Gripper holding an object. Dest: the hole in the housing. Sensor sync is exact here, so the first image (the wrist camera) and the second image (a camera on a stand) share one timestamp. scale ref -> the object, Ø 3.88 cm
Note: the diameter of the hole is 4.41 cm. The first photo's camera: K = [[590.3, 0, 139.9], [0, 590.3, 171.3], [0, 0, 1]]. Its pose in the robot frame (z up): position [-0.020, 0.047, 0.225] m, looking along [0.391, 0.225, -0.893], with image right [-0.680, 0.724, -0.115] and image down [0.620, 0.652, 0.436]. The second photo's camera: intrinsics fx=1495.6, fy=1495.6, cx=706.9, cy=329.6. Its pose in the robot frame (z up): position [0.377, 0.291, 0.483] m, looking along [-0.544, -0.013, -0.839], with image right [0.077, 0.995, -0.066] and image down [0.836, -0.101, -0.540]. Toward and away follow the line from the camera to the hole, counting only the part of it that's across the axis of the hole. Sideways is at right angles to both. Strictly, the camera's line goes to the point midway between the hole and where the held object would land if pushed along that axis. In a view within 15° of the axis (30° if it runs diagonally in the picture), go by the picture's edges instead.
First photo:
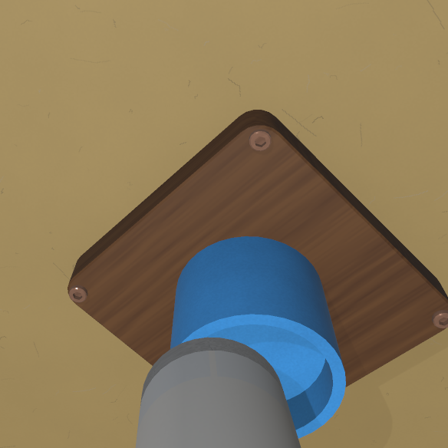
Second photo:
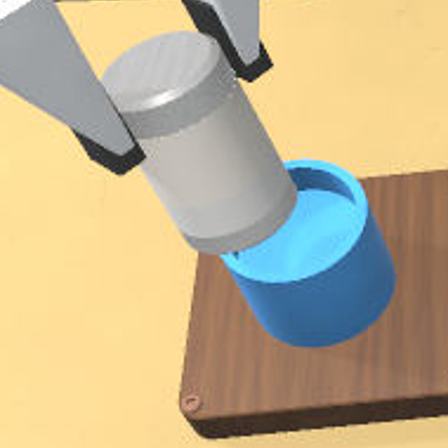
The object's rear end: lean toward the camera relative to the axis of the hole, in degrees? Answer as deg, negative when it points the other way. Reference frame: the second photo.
-15

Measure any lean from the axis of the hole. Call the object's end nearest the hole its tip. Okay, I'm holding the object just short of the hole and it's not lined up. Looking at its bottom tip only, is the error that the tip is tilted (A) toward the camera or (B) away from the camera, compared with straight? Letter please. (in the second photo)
A
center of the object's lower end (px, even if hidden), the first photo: (211, 398)
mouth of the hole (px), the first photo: (254, 383)
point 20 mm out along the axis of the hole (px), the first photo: (259, 441)
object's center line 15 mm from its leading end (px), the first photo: (215, 433)
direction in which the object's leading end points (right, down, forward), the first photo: [0.07, -0.20, 0.98]
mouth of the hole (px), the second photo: (290, 219)
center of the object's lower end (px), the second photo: (243, 217)
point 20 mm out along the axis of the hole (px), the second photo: (272, 181)
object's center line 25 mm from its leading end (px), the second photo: (209, 158)
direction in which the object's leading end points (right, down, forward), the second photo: [0.22, 0.69, 0.69]
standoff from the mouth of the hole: 1.06 cm
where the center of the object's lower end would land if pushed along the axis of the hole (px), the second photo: (254, 236)
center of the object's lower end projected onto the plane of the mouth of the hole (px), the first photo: (212, 370)

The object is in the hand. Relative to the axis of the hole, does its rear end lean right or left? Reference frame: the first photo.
right

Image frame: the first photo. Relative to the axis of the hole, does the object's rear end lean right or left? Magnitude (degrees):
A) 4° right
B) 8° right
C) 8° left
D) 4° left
A
